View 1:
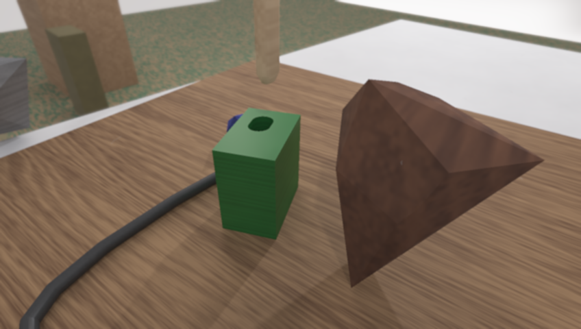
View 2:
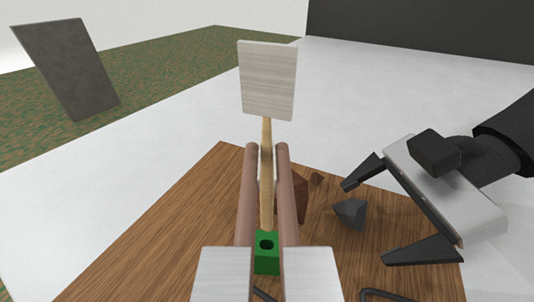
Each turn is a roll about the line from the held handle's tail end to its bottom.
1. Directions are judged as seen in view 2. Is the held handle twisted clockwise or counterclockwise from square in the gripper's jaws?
clockwise
